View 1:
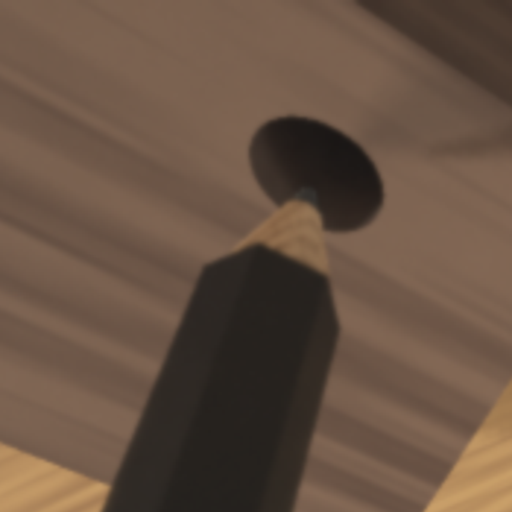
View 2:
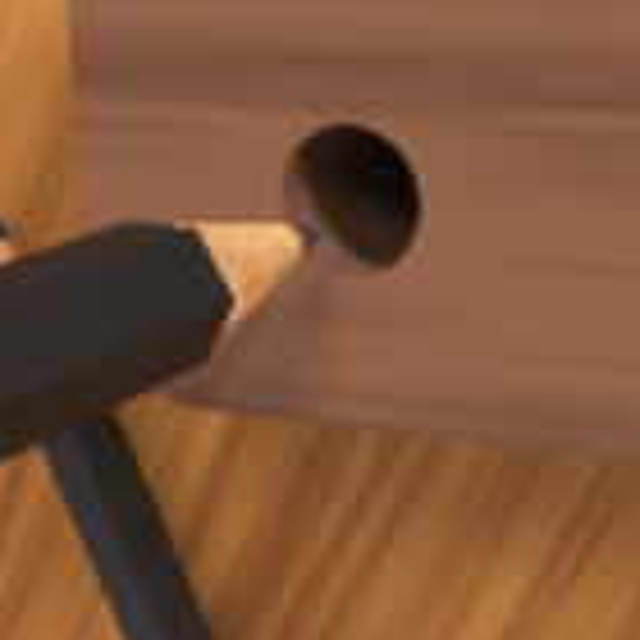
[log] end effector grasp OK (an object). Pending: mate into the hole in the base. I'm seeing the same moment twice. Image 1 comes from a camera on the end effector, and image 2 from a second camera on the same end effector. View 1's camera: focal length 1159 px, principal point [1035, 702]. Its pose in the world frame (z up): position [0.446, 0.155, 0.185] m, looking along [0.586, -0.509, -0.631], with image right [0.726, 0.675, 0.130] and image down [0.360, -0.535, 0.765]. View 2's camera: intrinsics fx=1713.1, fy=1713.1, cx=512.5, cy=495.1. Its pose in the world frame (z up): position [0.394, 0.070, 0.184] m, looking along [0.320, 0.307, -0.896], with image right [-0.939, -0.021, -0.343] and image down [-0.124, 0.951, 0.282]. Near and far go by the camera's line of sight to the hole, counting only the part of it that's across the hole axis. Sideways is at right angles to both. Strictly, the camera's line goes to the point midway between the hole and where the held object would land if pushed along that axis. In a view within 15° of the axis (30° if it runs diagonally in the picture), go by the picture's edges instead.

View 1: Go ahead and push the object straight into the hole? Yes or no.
No. Tilt the object's rear end 4° to the left and 4° further from the camera, pivoting on its leading end. Move the object 0.0013 m further from the camera. Then push it straight in.

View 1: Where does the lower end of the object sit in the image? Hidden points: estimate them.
[309, 192]

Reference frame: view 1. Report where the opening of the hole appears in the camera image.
[317, 176]

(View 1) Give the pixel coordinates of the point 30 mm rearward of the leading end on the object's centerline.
[237, 409]

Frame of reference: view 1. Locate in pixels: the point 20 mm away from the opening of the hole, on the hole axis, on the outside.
[247, 305]

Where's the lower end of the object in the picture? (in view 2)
[316, 232]

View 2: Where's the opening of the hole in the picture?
[349, 201]

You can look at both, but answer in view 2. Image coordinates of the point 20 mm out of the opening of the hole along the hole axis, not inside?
[195, 247]

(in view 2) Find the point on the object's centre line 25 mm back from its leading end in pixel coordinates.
[68, 332]

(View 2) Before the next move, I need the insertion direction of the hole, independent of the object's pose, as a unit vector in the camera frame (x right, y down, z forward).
[0.34, -0.28, 0.90]

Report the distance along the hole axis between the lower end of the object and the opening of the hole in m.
0.0048 m

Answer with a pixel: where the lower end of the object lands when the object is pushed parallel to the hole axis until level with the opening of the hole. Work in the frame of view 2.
[348, 221]

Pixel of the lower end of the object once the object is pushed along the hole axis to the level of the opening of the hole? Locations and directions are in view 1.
[324, 165]
